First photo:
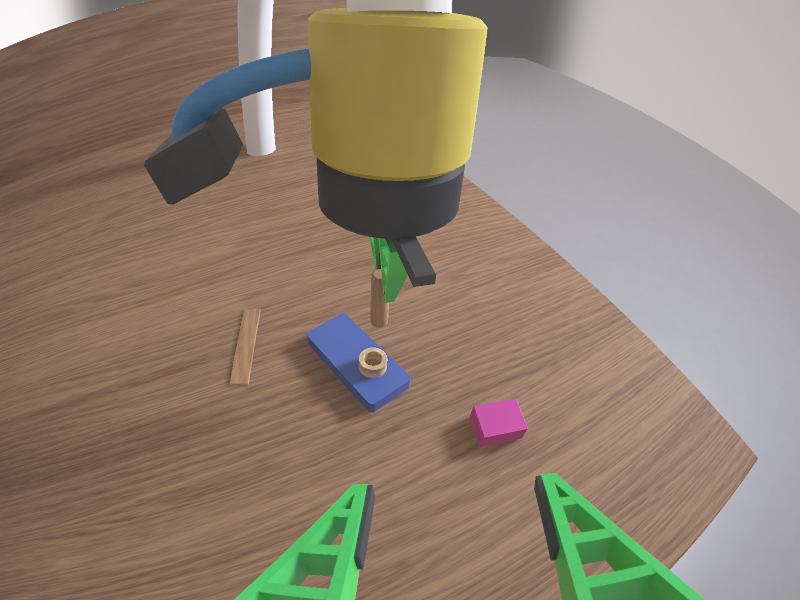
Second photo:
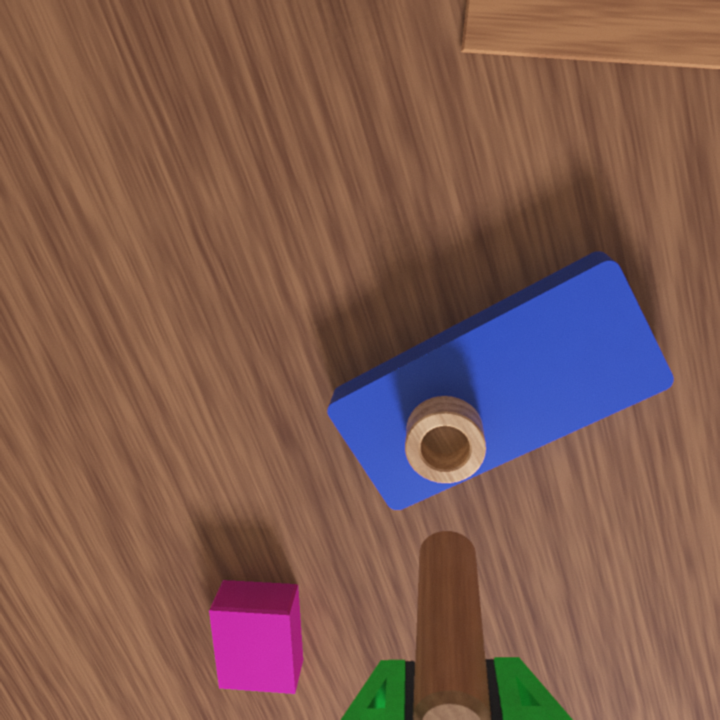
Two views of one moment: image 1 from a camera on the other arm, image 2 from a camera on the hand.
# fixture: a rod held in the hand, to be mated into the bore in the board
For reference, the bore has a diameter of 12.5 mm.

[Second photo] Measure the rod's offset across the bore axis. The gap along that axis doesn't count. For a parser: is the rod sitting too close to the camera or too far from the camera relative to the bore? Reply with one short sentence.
It is too far from the camera.
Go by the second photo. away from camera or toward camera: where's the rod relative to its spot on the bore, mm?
away from camera, 3 mm
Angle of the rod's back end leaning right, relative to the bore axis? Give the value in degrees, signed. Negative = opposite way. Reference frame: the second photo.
0
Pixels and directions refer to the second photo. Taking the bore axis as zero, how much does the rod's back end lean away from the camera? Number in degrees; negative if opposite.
0
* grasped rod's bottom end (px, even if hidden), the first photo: (379, 322)
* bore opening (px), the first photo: (372, 358)
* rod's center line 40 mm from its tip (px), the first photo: (381, 274)
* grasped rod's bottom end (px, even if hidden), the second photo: (447, 550)
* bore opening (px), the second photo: (445, 448)
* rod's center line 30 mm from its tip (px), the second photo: (450, 668)
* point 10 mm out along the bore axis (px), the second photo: (445, 468)
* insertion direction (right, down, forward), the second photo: [0.11, -0.35, 0.93]
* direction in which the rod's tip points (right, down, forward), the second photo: [0.11, -0.35, 0.93]
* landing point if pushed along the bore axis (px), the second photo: (445, 461)
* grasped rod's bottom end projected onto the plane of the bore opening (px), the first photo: (377, 357)
